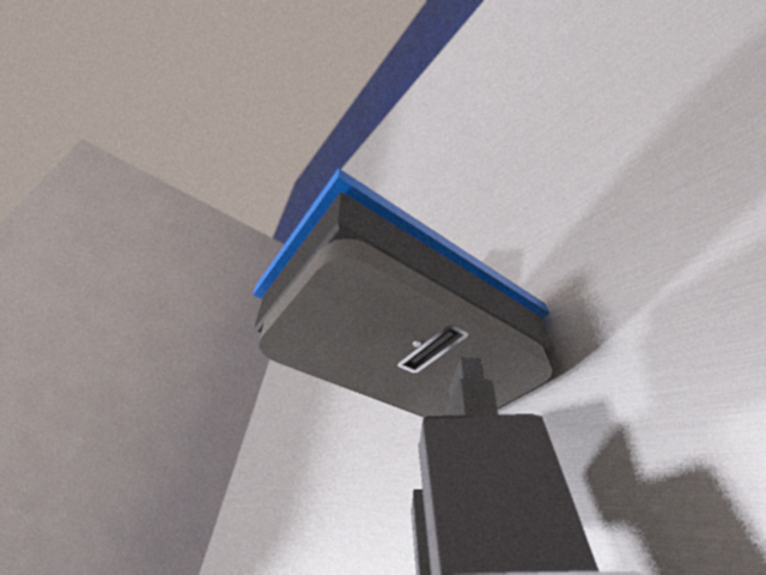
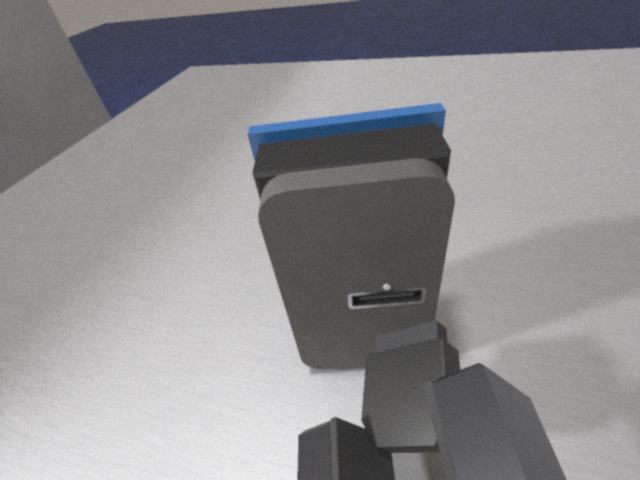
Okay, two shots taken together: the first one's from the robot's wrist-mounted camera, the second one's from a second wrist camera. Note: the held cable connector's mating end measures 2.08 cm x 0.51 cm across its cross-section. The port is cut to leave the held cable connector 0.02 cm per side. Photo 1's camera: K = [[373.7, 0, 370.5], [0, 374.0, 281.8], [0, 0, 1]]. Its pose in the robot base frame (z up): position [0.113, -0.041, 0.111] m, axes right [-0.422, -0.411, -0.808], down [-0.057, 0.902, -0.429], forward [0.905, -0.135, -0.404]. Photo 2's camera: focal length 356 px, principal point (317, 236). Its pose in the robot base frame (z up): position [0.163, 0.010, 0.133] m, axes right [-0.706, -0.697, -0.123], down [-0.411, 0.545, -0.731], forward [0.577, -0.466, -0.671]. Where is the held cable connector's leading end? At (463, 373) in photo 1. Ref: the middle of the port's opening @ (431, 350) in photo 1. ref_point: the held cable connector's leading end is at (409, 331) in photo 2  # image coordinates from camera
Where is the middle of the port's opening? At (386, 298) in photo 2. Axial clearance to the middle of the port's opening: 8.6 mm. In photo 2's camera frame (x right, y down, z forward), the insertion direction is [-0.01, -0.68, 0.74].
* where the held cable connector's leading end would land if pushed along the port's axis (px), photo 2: (403, 307)
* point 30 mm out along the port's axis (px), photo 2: (405, 398)
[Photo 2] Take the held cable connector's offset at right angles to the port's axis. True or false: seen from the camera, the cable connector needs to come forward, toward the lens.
True
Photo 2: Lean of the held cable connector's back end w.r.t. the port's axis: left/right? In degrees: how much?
11° left
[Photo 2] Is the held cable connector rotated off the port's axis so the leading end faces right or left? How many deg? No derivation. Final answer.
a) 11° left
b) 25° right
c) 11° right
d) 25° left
c
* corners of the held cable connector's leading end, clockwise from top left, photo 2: (375, 335), (436, 319), (446, 327), (386, 342)
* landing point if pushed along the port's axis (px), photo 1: (458, 347)
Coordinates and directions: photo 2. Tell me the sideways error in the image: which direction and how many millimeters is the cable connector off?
Right, 4.5 mm
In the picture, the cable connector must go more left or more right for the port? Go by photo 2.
More left
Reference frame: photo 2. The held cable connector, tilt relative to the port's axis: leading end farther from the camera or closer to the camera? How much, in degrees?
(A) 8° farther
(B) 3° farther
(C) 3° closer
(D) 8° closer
C
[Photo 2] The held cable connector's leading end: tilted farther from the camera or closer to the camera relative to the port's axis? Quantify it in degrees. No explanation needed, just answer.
3° closer
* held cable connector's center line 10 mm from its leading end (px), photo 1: (468, 410)
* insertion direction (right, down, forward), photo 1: [-0.01, -0.68, 0.74]
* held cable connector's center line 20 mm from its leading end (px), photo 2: (409, 402)
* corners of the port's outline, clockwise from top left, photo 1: (401, 364), (450, 327), (464, 334), (414, 370)
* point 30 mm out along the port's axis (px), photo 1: (448, 455)
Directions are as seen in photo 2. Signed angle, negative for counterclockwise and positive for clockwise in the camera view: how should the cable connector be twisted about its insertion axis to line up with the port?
38°
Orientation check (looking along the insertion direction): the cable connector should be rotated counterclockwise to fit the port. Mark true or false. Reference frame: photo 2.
False
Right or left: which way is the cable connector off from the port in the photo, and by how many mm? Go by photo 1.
Right, 7.6 mm
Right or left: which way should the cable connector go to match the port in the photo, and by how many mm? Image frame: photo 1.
Left, 7.6 mm
